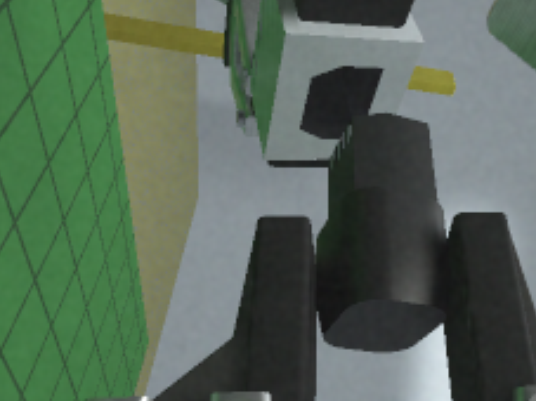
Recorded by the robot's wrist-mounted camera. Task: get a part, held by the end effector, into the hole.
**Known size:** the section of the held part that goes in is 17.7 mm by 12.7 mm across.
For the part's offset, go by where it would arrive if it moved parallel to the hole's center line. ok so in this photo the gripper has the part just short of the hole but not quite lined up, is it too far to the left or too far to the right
too far to the right
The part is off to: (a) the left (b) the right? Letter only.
b
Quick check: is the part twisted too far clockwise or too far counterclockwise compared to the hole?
clockwise
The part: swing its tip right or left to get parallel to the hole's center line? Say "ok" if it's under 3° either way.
Left
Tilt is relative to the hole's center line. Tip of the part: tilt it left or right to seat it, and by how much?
Left by 12°
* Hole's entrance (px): [338, 105]
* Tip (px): [373, 146]
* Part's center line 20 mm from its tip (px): [378, 242]
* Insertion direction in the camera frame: [-0.23, -0.81, 0.54]
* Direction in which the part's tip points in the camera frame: [-0.02, -0.85, 0.53]
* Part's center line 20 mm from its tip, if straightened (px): [404, 237]
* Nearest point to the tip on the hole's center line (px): [353, 152]
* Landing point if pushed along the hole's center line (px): [357, 99]
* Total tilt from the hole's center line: 12°
